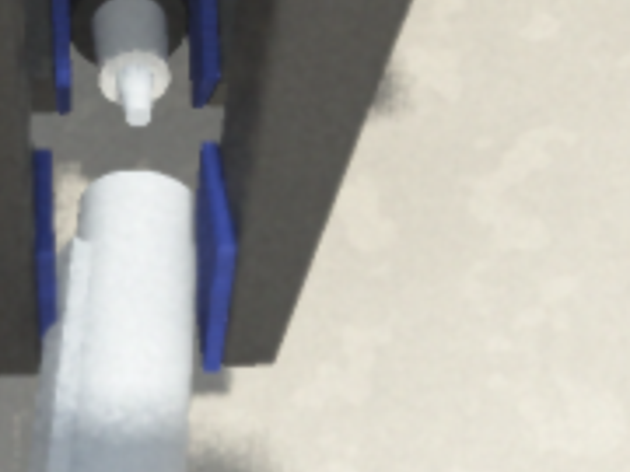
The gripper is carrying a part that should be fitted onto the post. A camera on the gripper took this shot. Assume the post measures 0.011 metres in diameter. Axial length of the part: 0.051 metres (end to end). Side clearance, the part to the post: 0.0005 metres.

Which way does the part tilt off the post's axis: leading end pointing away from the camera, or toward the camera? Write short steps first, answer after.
If it were straight, the part would be seen about 47° from end-on
It's seen about 52° from end-on
Its back end leans 52 - 47 = 5° away from the camera, so its leading end points toward the camera
Answer: Toward
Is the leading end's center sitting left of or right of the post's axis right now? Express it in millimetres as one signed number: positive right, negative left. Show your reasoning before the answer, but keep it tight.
Leading end at (138, 207), post at (138, 117)
Gap along the axis ≈ 16.1 mm
Pushed straight on, it lands at (130, 123)
Its miss has a component of 8.7 px left
Scale that way ≈ 7.28 px/mm
Offset = 8.7 / 7.28 = 1.2 mm
Answer: -1.2
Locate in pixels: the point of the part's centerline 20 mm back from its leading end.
(128, 337)
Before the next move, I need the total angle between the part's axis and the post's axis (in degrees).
9
